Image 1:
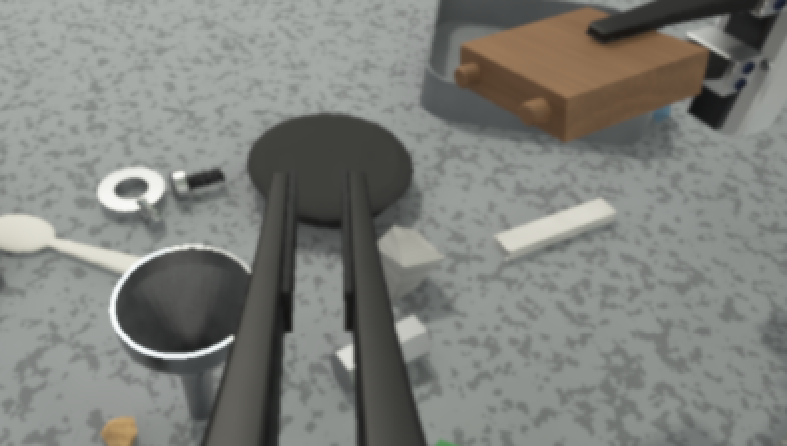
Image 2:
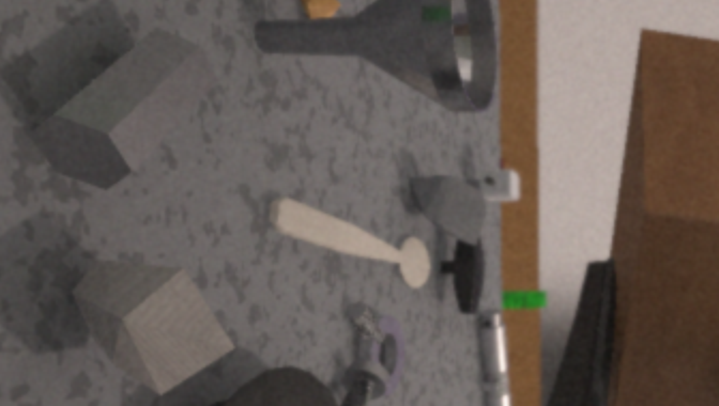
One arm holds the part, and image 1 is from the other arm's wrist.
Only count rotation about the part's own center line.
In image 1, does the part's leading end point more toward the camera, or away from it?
toward
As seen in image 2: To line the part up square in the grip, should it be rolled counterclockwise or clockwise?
counterclockwise
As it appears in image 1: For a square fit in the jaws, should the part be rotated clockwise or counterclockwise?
clockwise
